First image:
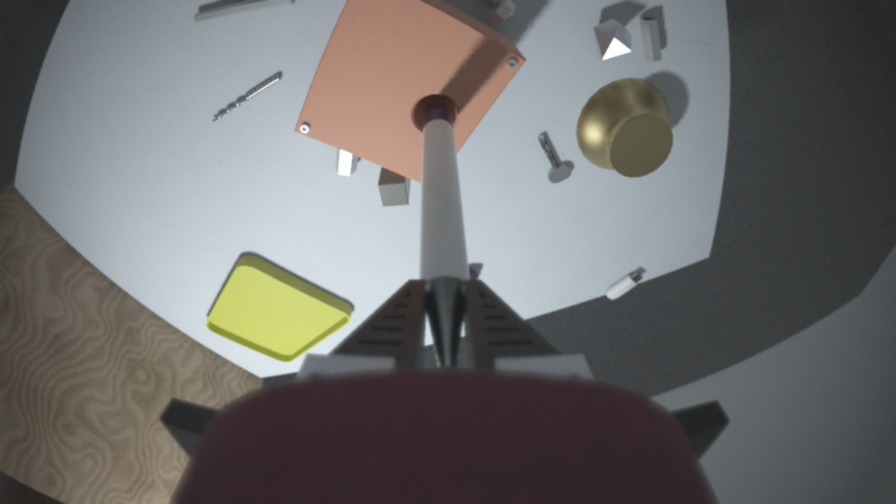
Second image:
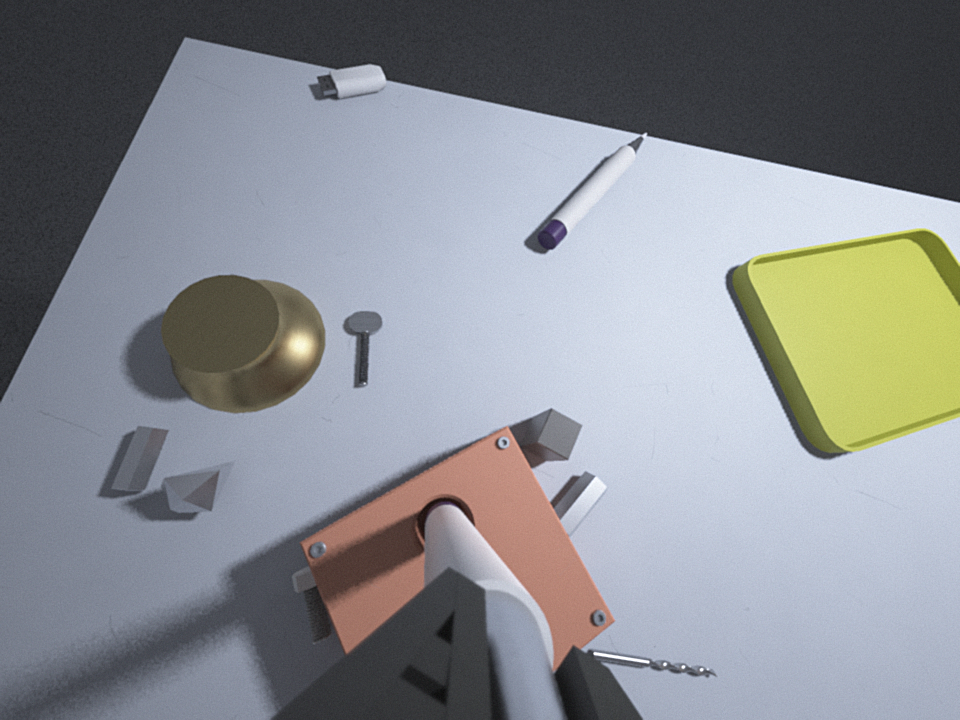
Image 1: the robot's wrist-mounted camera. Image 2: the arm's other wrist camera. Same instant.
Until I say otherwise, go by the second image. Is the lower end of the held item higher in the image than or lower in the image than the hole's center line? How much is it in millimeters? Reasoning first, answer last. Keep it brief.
Leading end at (444, 521), hole at (443, 527)
Gap along the axis ≈ 2.5 mm
Pushed straight in, it lands at (443, 520)
Its miss has a component of 6.9 px up in the image
Scale that way ≈ 2.76 px/mm
Offset = 6.9 / 2.76 = 2.5 mm
Answer: 2.5 mm higher
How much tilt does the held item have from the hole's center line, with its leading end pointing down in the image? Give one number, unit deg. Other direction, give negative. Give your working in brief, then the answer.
Leading end at (444, 521)
50 mm back along its center line: (453, 549)
If it were straight, that would be at (454, 550)
The difference has a component of 0.8 px up in the image
At about 4.34 px/mm, that's 0.8 / 4.34 = 0.2 mm
Its back end leans asin(0.2 / 50) = 0° that way
Answer: 0
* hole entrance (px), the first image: (435, 114)
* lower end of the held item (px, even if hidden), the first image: (437, 120)
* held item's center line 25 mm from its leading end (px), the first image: (438, 145)
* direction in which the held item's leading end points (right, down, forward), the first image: [-0.04, -0.74, 0.67]
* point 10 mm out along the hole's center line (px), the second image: (445, 532)
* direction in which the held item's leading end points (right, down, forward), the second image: [-0.14, 0.29, 0.95]
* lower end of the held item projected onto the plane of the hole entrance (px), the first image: (437, 118)
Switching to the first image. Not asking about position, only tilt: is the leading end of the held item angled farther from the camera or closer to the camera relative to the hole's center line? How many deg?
0°
